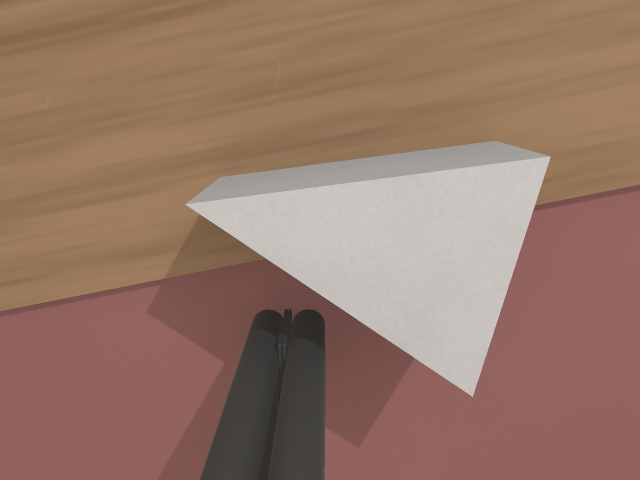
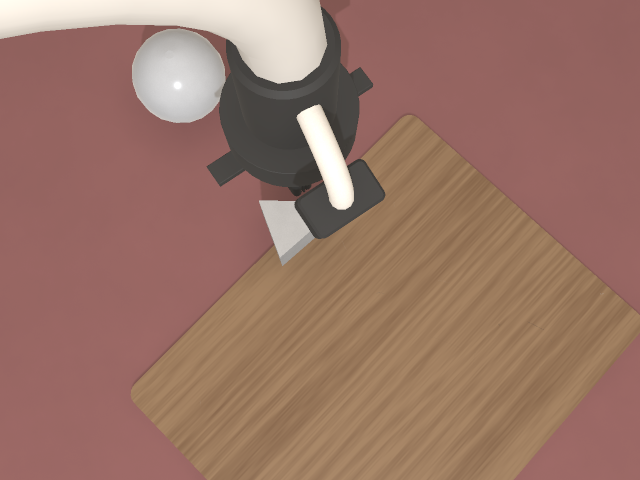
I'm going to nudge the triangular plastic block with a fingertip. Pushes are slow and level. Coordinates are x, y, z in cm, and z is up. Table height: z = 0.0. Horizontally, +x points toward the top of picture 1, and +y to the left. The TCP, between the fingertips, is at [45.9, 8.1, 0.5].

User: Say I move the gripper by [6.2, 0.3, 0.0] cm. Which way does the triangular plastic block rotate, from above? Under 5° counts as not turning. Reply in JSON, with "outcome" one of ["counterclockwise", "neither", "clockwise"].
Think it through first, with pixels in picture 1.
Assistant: The push goes from [289, 353] to [274, 90].
In picture 1, it goes mostly up.
The center of mass is at [392, 234]. Projected to the push's height, it's at [386, 220].
The push's line passes left of the center of mass.
Pushing up, left of the center of mass, turns it clockwise.
Answer: {"outcome": "clockwise"}

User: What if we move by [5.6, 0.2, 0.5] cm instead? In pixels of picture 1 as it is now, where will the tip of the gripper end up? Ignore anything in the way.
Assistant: [274, 121]
